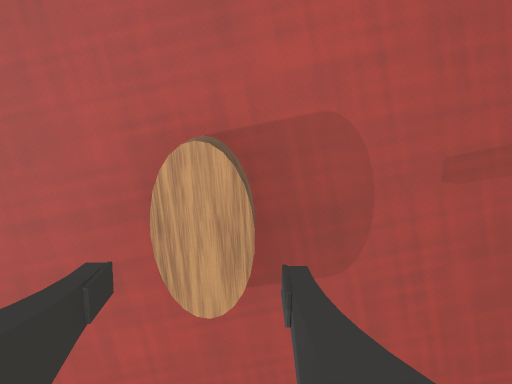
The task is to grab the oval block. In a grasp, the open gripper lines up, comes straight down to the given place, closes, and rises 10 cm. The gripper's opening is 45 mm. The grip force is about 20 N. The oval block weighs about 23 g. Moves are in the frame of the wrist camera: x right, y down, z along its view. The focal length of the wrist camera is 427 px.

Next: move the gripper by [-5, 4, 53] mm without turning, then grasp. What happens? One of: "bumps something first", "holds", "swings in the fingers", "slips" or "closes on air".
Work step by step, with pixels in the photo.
Open fingertips: [146, 259] and [261, 261]
Their height above the table: 3 mm
Way in: clear.
The fingers overlap it by 20 mm from their tips.
Width at the pads: 31 mm
Once gripped, the pads press on it about 15° from head-on.
Weight: about 23 g
Center of mass: [206, 224], 17 mm horizontally from the middle of where it's gripped
The pads can hold that.
Answer: holds

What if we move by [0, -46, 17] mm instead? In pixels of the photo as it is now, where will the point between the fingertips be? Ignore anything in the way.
[205, 119]

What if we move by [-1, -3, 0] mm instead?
[193, 265]
